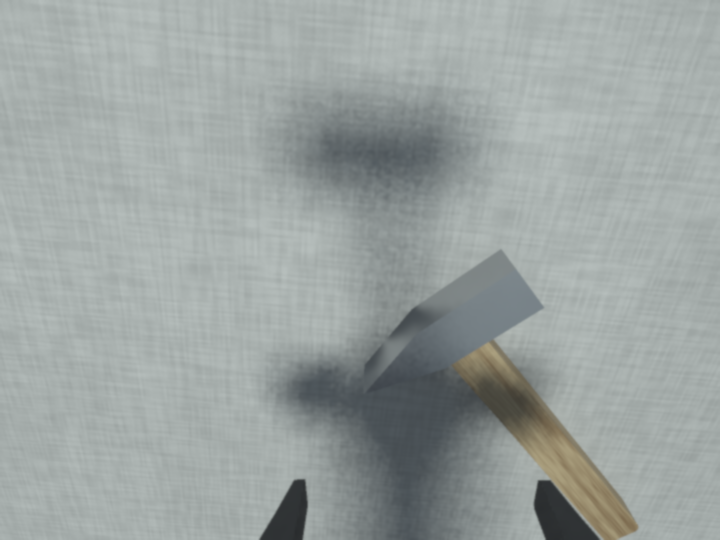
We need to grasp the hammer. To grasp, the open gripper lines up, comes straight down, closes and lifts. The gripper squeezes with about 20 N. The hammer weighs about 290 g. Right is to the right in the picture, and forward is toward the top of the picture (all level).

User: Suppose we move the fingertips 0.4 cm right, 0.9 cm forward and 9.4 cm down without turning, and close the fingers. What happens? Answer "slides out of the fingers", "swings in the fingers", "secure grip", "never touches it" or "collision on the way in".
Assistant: collision on the way in

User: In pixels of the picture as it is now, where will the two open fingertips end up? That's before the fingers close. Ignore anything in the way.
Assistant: (341, 310) and (480, 309)

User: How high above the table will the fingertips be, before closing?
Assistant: -0.3 cm

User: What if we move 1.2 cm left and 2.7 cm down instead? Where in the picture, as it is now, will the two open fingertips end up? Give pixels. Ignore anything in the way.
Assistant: (283, 423) and (474, 423)

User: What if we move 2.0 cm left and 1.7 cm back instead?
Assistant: (246, 527) and (462, 528)
